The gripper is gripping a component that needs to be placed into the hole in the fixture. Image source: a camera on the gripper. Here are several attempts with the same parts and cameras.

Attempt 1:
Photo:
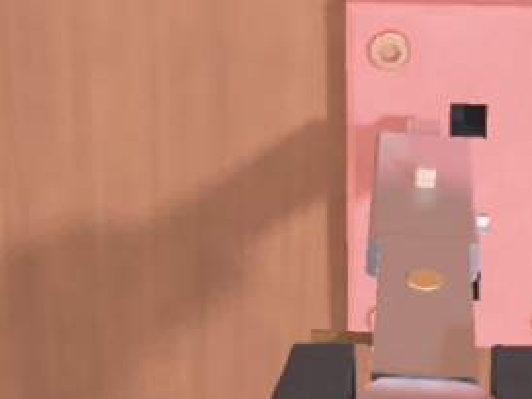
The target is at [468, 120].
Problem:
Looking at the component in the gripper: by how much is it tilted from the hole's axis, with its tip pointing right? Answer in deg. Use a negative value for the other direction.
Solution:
0
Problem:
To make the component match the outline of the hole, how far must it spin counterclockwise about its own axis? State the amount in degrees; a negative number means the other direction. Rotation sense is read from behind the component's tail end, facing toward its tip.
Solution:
+3
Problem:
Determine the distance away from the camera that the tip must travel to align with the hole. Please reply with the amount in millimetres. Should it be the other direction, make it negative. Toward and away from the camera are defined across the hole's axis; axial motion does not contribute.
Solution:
+0.5
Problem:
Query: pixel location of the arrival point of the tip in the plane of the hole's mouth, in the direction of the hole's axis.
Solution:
[423, 118]

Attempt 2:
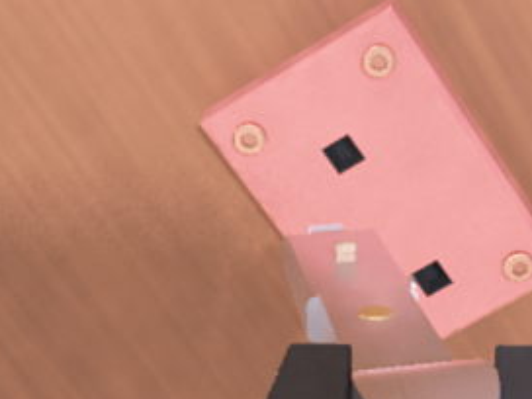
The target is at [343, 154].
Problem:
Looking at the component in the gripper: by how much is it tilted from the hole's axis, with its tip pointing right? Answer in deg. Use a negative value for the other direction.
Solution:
-11
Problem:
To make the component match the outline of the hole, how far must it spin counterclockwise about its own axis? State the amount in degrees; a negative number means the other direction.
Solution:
+33
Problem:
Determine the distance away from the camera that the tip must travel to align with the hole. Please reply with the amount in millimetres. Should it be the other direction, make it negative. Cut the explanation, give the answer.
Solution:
0.0
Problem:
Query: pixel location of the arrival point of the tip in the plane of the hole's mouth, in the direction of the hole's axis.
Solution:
[343, 154]

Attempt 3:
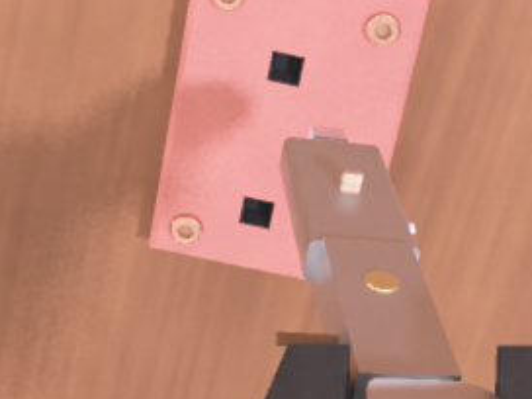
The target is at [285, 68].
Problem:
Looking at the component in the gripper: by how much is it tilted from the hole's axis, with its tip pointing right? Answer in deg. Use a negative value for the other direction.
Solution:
-15
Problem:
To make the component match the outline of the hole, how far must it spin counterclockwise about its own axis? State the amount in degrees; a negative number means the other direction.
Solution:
-1
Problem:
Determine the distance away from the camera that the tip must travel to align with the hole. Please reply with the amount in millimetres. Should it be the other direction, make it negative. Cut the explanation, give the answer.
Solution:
+4.7
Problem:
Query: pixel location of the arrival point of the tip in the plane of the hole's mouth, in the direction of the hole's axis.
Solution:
[346, 57]

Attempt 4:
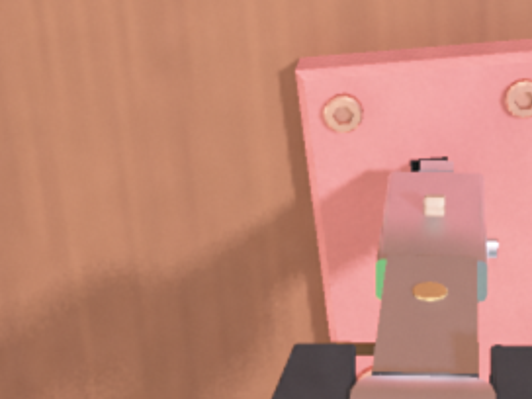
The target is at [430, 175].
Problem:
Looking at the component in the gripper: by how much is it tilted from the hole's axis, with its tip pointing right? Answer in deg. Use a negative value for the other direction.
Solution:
+1
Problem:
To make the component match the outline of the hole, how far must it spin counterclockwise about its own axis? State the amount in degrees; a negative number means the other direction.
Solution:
+6
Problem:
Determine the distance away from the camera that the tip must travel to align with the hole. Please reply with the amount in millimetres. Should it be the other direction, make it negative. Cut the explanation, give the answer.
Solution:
+0.9
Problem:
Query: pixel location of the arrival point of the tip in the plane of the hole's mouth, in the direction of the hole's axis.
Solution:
[437, 169]

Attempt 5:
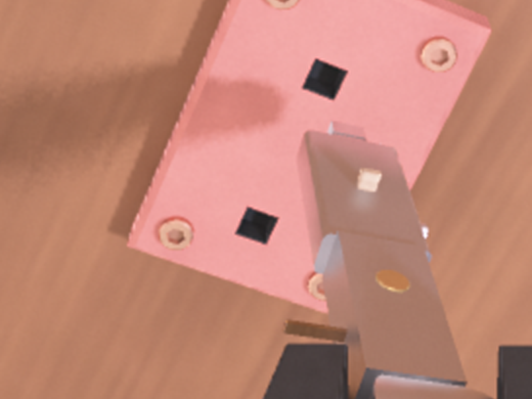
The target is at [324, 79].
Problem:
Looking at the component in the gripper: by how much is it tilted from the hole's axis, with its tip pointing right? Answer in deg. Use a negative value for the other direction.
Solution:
-6
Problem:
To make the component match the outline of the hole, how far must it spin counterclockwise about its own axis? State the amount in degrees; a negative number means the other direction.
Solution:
-7
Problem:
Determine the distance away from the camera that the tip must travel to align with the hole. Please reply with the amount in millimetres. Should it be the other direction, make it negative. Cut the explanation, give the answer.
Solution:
-0.8
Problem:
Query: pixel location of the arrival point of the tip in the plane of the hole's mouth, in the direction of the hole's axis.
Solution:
[340, 85]
